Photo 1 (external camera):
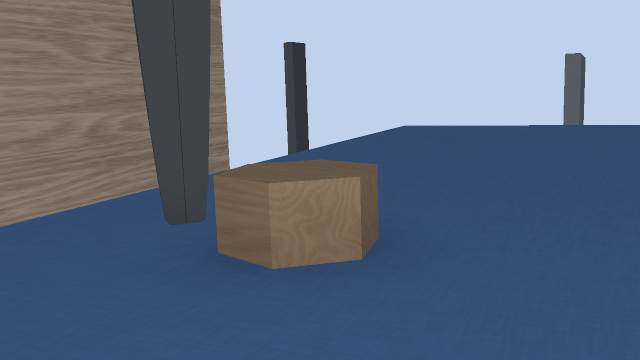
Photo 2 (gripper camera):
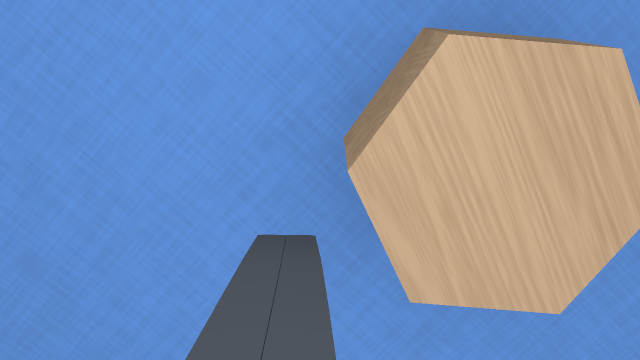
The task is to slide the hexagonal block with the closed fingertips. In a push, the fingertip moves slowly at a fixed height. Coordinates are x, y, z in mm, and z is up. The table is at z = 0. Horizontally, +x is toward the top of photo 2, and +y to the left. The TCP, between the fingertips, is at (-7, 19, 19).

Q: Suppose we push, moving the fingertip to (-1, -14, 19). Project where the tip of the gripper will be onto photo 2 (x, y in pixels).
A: (419, 221)

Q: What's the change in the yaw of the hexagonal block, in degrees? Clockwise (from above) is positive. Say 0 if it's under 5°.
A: -11

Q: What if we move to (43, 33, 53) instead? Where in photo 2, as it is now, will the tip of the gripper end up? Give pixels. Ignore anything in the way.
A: (188, 59)

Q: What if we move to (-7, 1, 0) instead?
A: (354, 215)

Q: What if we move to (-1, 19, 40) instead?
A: (279, 257)

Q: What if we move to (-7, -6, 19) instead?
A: (386, 242)

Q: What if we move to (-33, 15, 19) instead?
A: (305, 333)
